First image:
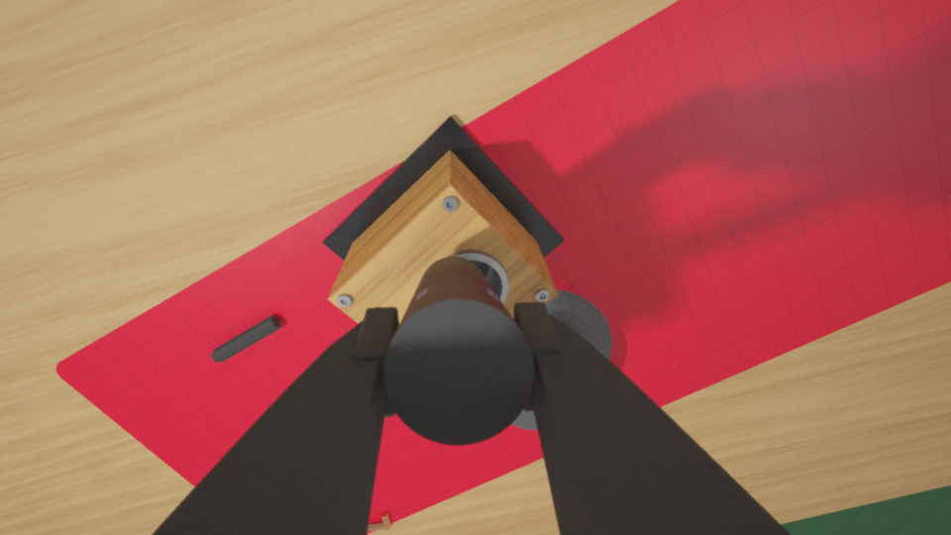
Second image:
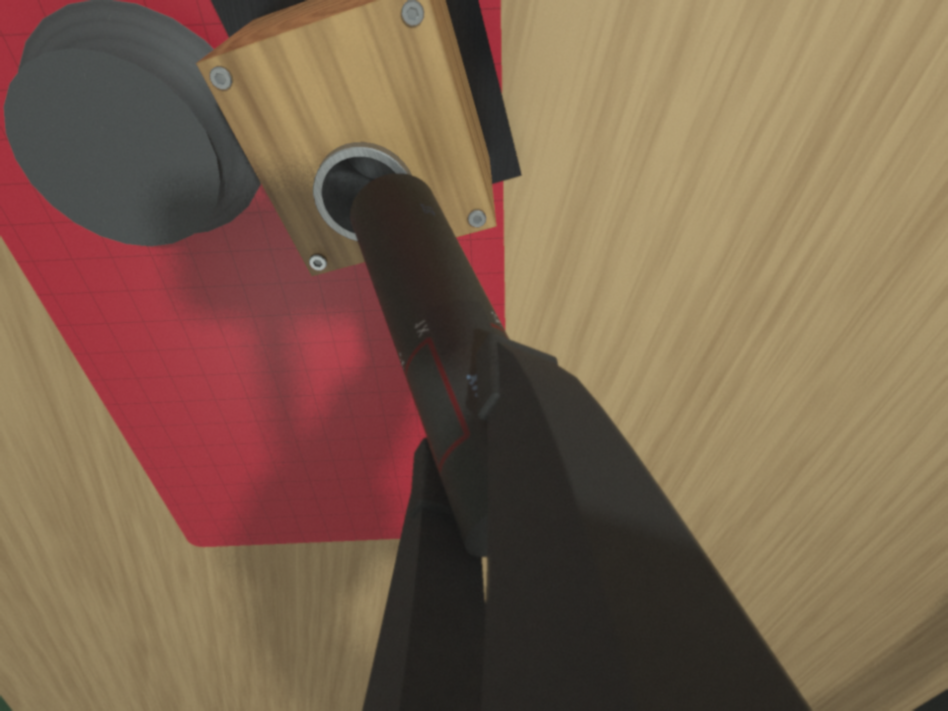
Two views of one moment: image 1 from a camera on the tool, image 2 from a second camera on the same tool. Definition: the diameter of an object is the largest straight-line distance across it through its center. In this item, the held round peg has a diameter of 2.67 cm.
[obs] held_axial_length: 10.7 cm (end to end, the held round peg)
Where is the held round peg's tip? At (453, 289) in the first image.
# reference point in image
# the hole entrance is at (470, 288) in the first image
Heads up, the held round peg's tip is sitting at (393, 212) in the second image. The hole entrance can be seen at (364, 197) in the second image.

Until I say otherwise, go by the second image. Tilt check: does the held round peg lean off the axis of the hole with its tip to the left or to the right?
left

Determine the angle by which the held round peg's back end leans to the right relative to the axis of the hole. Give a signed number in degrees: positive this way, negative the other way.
+20

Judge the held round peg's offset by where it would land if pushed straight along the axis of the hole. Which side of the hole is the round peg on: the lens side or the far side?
the lens side

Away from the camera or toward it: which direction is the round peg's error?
Toward the camera.

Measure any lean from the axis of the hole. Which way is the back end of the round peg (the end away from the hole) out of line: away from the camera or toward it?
Away from the camera

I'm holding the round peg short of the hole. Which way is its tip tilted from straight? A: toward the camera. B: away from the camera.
A

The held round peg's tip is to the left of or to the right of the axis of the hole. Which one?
right

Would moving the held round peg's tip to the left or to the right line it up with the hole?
left
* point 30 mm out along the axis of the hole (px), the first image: (474, 326)
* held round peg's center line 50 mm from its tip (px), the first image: (455, 313)
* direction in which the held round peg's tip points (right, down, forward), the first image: [-0.06, -0.09, 0.99]
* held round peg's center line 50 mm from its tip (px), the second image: (442, 324)
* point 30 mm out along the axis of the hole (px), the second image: (351, 242)
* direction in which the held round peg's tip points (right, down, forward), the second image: [-0.33, -0.72, 0.61]
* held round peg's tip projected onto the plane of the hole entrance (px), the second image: (398, 189)
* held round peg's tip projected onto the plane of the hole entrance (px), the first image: (452, 271)

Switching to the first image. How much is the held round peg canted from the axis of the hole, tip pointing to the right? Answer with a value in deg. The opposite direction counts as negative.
-1

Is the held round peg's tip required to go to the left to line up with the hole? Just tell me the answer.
no
